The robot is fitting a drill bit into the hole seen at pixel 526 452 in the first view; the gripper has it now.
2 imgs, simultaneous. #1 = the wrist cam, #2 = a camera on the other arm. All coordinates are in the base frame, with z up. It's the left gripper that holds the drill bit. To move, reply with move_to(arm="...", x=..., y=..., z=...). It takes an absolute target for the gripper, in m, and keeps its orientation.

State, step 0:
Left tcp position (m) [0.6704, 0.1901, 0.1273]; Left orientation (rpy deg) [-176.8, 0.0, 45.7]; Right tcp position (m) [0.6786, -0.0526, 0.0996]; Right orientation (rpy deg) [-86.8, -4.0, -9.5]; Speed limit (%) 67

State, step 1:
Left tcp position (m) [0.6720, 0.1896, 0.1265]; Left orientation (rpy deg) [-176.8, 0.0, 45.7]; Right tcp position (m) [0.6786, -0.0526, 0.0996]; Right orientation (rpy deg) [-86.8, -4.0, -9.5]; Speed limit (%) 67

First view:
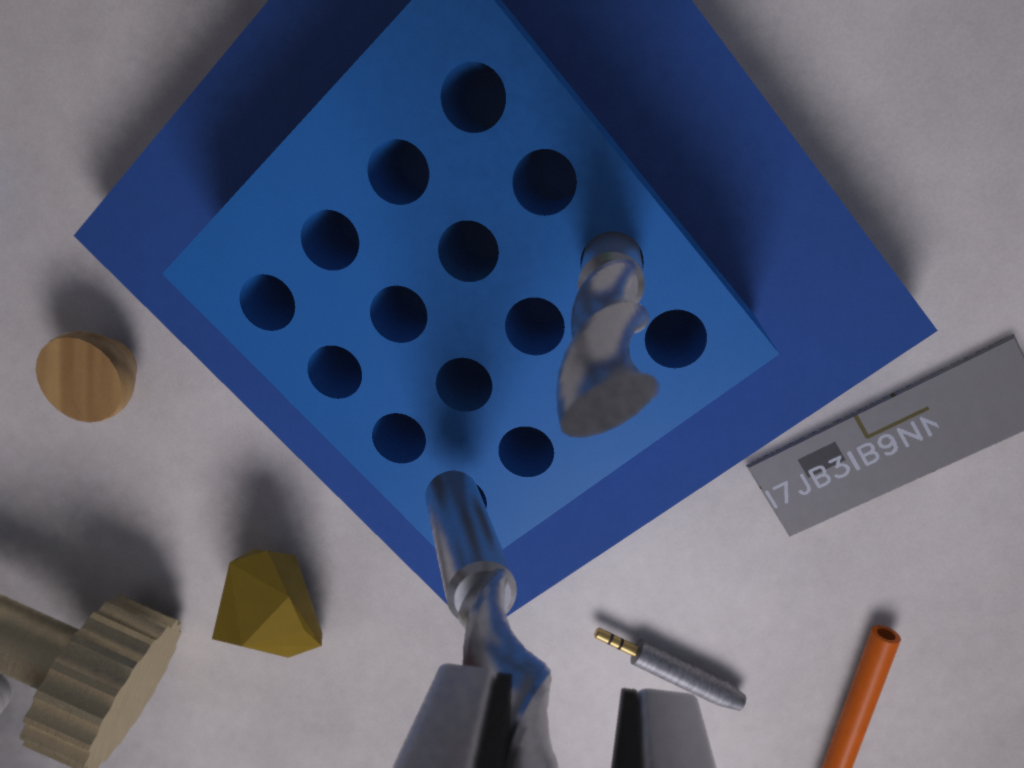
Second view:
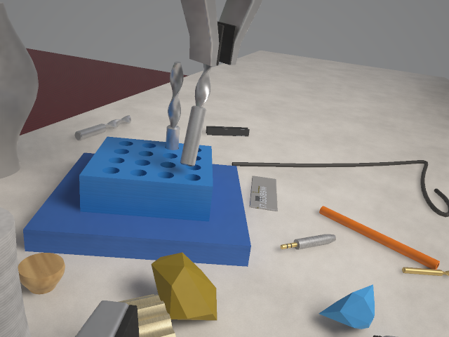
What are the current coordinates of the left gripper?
[0.6720, 0.1896, 0.1265]
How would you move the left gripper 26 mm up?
move_to(arm="left", x=0.6720, y=0.1896, z=0.1525)
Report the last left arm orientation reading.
[-176.8, 0.0, 45.7]
